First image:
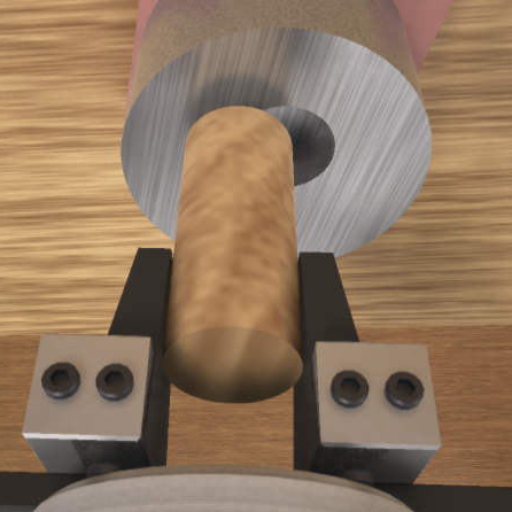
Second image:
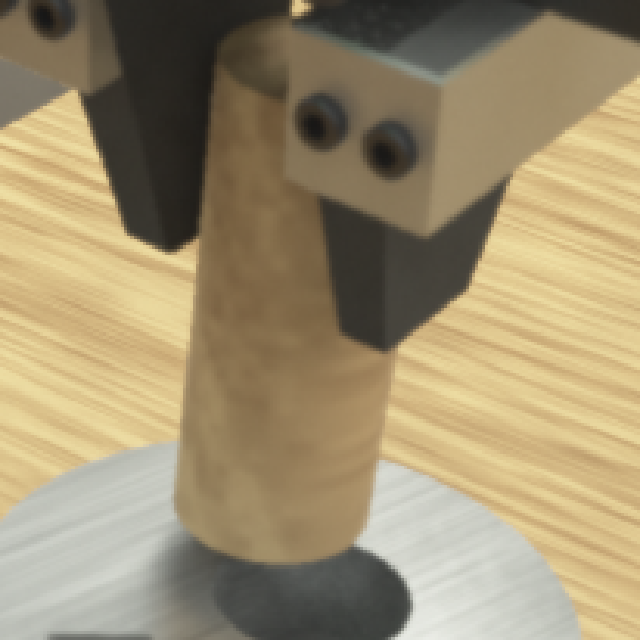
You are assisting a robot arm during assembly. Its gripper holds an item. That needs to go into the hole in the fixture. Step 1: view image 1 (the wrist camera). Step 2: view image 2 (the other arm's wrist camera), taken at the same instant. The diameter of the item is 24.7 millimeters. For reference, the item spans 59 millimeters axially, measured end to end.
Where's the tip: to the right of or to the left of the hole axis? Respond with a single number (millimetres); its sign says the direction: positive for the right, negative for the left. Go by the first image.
-10.4
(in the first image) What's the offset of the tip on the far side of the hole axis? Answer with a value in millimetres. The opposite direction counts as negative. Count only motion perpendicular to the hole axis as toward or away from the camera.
-4.8
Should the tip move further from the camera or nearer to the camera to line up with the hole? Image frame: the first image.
Further
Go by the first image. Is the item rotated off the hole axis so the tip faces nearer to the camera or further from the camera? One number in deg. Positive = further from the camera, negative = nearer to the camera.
0
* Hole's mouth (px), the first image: [282, 149]
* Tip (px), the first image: [238, 150]
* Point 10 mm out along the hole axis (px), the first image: [283, 177]
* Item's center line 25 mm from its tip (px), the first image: [236, 228]
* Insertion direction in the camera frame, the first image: [0.03, -0.76, 0.65]
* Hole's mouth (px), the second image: [312, 593]
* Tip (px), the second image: [270, 505]
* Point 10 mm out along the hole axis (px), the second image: [322, 528]
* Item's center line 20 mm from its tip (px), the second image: [289, 369]
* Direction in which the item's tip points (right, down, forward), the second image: [-0.02, 0.76, 0.65]
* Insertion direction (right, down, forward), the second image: [-0.02, 0.75, 0.66]
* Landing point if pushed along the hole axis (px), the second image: [265, 543]
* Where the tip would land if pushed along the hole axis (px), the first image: [238, 134]
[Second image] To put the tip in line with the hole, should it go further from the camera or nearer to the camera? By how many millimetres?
9.3 mm nearer
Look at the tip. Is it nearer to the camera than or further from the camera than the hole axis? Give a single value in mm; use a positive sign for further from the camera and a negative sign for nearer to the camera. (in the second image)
9.3
